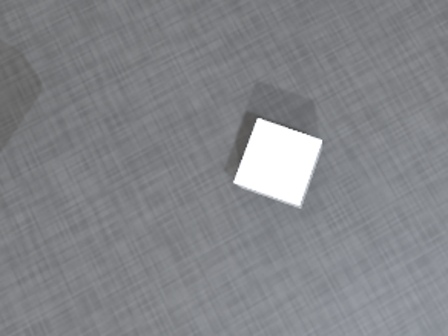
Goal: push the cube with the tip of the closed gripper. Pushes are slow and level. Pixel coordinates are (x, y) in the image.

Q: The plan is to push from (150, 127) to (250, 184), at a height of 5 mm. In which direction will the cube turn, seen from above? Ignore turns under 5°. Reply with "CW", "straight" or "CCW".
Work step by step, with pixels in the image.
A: In the image, it goes mostly right.
The center of mass is at (280, 165).
The push's line passes below the center of mass.
Pushing right, below the center of mass, turns it counterclockwise.
Answer: CCW
